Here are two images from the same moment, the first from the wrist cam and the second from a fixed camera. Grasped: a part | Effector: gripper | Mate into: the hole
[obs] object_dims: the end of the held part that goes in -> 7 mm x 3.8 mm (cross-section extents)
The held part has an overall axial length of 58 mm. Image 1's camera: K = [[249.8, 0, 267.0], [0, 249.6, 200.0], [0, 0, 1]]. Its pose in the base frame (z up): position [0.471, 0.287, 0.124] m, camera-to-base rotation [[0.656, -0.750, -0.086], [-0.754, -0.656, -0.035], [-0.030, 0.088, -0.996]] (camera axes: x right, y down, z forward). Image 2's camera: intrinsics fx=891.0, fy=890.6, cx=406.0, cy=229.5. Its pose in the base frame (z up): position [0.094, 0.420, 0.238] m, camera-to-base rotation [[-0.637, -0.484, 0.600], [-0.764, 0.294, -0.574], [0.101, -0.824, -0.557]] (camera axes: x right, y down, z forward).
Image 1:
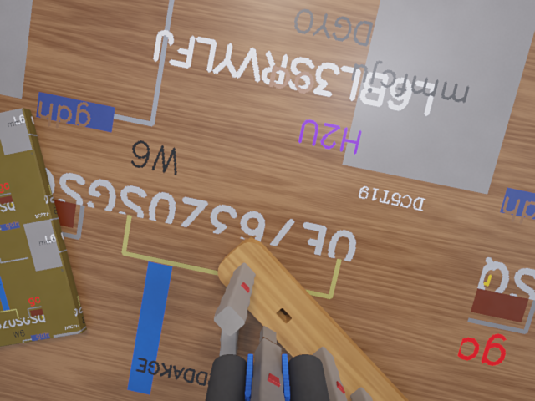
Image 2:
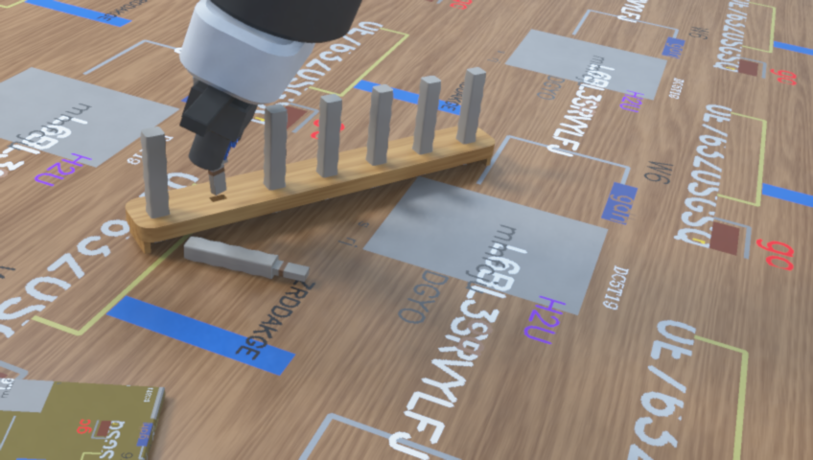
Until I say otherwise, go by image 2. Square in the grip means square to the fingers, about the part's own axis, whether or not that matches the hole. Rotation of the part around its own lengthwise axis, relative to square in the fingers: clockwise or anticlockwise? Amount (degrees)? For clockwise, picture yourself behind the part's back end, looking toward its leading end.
29° clockwise

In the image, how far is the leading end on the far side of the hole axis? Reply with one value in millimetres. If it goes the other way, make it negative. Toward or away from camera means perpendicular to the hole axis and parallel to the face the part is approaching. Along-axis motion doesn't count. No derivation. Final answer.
-9

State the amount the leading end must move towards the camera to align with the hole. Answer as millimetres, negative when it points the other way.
-9

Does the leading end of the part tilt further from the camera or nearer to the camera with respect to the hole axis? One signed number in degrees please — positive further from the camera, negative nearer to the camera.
-3

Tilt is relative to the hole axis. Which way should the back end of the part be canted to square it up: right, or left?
It should be canted right.

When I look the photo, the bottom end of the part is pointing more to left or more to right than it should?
right

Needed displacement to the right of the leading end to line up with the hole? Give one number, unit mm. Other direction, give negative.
0

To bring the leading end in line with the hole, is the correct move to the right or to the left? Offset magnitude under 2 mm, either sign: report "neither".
neither

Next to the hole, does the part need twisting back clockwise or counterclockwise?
clockwise
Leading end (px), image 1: (268, 332)
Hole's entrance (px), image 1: (284, 315)
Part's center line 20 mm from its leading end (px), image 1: (267, 357)
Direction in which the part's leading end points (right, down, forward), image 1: [0.01, 0.01, 1.00]
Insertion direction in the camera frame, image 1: [0.03, -0.09, 1.00]
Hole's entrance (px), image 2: (218, 198)
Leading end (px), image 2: (218, 191)
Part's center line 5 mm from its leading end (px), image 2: (217, 182)
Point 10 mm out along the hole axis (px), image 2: (217, 180)
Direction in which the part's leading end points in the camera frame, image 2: [-0.01, 0.85, 0.53]
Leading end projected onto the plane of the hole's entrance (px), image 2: (219, 207)
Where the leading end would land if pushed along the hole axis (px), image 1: (268, 321)
